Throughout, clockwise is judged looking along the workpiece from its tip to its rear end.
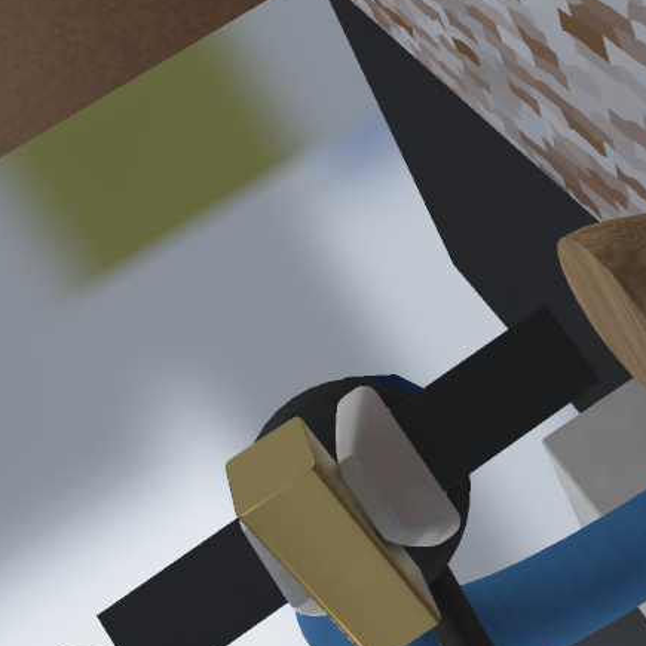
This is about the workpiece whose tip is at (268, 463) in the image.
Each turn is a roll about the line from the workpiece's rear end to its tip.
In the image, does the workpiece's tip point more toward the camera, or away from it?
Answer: Toward
